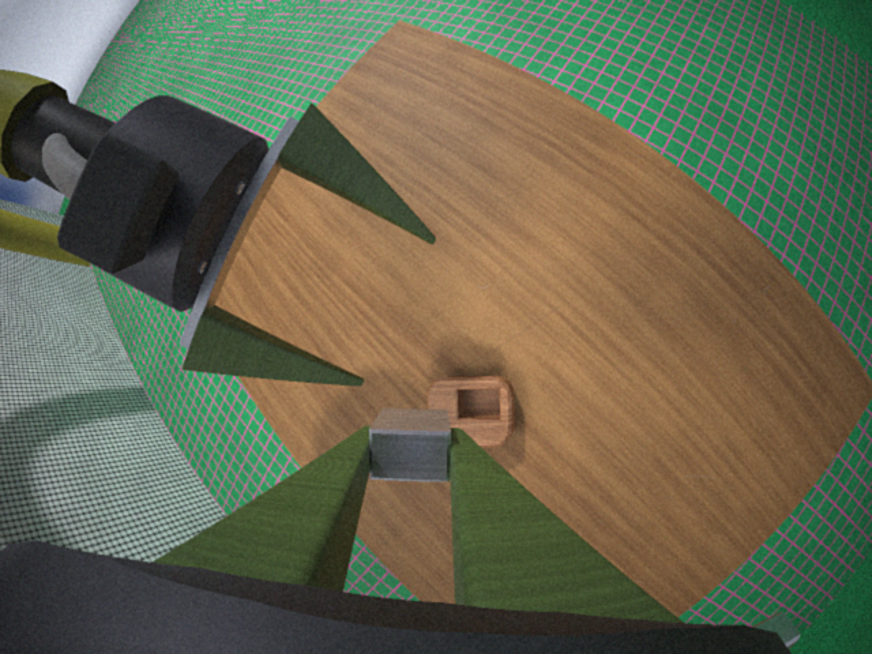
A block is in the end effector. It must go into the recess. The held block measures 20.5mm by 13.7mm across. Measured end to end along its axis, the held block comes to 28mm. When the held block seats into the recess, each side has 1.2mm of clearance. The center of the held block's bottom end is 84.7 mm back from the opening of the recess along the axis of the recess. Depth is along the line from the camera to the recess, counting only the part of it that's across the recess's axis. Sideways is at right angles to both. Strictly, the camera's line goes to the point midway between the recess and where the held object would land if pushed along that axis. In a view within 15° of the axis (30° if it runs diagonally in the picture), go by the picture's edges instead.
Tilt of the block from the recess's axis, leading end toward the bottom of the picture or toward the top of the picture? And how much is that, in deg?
up, 12 degrees

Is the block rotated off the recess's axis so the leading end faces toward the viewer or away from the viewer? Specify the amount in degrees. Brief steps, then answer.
Leading end at (415, 429)
20 mm back along its center line: (411, 447)
If it were straight, that would be at (386, 441)
The difference has a component of 17.6 px toward the viewer
At about 3.2 px/mm, that's 17.6 / 3.2 = 5.5 mm
Its tail end leans asin(5.5 / 20) = 16° that way, so its leading end points away from the viewer
Answer: away, 16 degrees

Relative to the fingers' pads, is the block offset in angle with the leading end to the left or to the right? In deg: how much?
0 degrees

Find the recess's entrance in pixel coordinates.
(478, 404)

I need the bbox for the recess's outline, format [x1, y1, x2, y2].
[457, 389, 499, 419]

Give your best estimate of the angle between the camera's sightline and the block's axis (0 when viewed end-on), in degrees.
15 degrees

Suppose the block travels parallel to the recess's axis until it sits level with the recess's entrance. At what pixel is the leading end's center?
(477, 399)
